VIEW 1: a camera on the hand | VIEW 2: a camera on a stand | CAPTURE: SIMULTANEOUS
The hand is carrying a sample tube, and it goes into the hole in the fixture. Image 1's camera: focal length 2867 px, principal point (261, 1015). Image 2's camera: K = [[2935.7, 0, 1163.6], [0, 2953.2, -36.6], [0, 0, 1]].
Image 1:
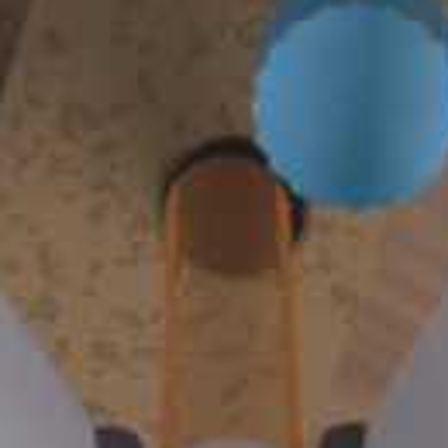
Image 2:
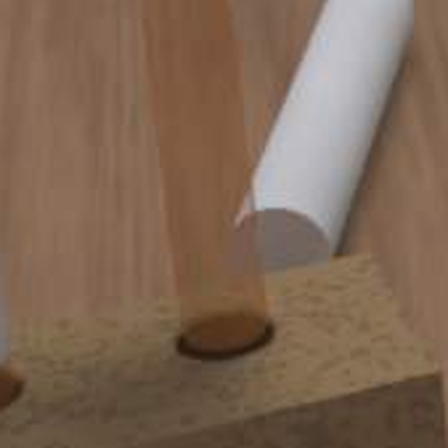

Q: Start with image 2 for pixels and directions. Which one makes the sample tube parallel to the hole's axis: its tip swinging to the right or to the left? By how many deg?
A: Right, 0.3 degrees

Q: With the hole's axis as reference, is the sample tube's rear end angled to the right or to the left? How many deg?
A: Right, 0.3 degrees

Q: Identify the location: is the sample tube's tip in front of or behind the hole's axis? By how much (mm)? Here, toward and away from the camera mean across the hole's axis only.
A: 0 mm

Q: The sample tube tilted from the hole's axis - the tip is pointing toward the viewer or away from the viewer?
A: Toward

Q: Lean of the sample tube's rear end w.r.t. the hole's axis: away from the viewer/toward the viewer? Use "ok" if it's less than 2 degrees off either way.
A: Away
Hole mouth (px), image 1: (234, 211)
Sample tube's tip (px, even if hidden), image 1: (227, 210)
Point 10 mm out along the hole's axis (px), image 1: (227, 268)
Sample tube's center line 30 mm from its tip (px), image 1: (230, 414)
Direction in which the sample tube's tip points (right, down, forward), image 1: [-0.02, -0.62, 0.78]
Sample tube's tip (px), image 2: (225, 332)
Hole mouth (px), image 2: (225, 333)
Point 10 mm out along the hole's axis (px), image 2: (214, 247)
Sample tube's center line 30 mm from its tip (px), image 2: (192, 57)
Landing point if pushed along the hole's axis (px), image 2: (225, 336)
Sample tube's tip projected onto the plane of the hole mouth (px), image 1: (227, 208)
